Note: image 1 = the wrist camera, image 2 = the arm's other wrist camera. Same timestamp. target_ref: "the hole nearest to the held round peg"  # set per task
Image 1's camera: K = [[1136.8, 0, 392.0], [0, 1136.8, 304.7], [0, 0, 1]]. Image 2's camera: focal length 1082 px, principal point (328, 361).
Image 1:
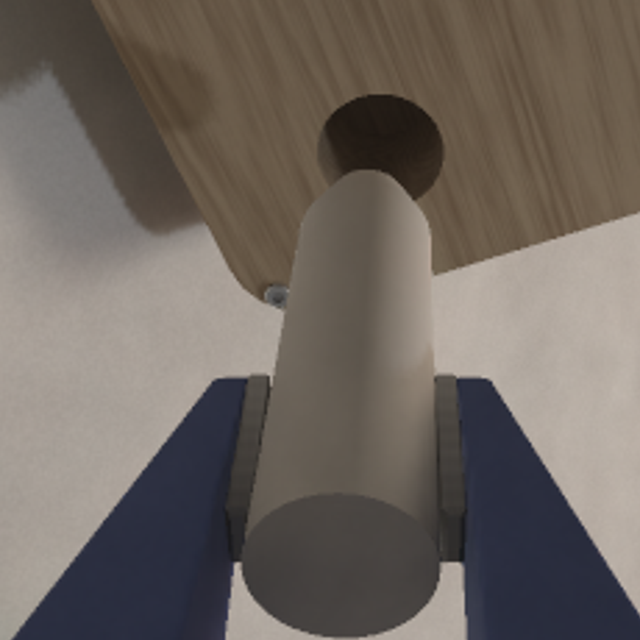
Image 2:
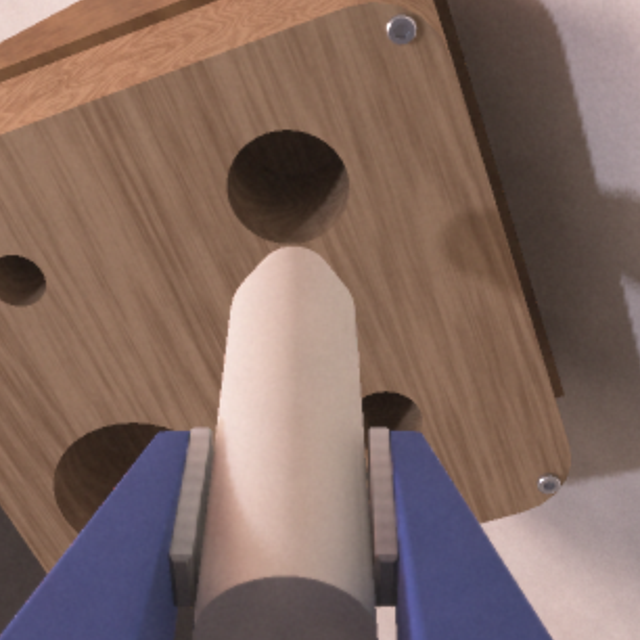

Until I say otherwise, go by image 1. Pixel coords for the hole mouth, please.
(380, 153)
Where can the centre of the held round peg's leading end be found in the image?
(367, 205)
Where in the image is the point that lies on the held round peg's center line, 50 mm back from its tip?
(349, 451)
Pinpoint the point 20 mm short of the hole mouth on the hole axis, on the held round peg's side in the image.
(379, 217)
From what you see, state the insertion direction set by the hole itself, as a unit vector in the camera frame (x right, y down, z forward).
[0.00, -0.54, 0.84]
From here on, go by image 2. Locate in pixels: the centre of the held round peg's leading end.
(294, 279)
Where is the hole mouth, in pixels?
(288, 188)
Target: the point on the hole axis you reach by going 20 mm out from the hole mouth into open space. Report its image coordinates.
(283, 247)
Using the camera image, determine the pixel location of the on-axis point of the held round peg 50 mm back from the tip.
(288, 527)
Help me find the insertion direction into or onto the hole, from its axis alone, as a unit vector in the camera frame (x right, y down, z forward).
[0.00, -0.54, 0.84]
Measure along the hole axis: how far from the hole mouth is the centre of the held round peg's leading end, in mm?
23 mm
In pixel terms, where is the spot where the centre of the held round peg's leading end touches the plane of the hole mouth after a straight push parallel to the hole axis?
(297, 209)
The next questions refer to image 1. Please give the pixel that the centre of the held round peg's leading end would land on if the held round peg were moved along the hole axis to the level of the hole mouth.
(370, 132)
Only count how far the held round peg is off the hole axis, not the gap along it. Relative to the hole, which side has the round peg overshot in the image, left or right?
Left
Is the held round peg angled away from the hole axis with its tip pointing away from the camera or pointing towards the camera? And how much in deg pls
Away, 1°
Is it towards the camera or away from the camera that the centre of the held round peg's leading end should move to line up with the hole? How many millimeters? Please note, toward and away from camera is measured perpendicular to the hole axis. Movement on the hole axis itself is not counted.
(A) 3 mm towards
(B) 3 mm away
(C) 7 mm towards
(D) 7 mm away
B
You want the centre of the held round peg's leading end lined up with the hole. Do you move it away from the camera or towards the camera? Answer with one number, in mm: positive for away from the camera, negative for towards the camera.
3
